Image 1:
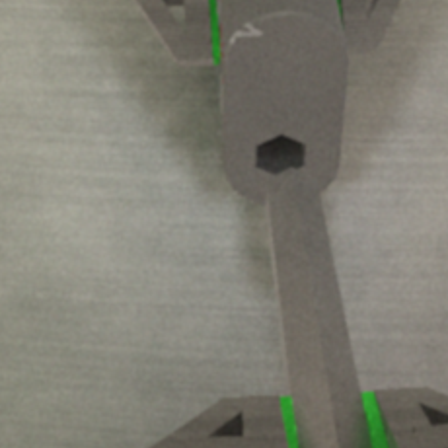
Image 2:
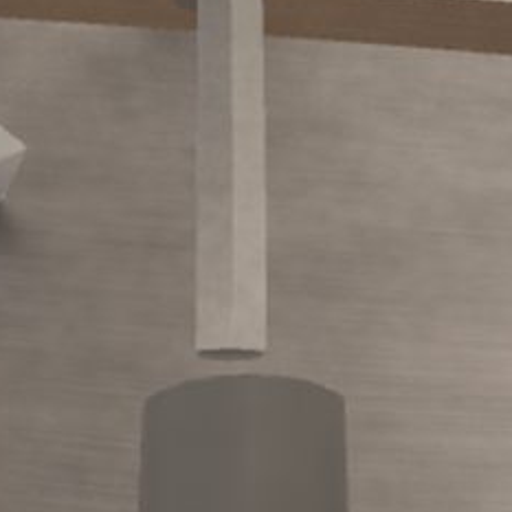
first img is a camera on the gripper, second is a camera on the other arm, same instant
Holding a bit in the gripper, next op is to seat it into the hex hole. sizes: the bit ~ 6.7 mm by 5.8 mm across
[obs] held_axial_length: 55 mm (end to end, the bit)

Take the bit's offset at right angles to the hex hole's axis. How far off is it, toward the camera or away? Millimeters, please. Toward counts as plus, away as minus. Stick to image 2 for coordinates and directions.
+2 mm
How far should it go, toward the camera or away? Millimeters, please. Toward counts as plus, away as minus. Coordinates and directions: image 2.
-2 mm
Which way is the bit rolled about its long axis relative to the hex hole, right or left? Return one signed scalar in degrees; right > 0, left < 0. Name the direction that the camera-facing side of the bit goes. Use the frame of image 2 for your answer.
0
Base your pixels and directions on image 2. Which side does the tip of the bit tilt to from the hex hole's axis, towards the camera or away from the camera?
Away
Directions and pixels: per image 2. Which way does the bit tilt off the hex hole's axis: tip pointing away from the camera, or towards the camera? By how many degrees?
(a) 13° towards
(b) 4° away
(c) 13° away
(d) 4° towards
c
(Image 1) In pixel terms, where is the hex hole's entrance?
(280, 156)
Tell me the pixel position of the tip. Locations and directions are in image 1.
(290, 190)
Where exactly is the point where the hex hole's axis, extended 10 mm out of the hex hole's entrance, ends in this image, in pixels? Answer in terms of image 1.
(286, 213)
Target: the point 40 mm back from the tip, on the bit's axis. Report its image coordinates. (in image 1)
(329, 435)
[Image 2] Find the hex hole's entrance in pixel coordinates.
(235, 452)
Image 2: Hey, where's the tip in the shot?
(229, 357)
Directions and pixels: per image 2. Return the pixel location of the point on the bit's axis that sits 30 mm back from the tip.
(229, 27)
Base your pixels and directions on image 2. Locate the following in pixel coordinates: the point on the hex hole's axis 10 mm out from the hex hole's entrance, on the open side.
(235, 340)
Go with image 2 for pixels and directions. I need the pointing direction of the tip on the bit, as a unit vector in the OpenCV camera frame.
[-0.03, 0.94, -0.33]
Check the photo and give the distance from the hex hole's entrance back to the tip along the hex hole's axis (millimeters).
8 mm
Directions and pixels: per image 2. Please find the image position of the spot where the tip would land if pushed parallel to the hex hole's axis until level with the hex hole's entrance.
(229, 447)
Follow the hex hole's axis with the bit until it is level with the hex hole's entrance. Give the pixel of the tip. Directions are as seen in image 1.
(285, 146)
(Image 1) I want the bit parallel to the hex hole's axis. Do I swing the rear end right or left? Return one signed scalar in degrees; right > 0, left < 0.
-1
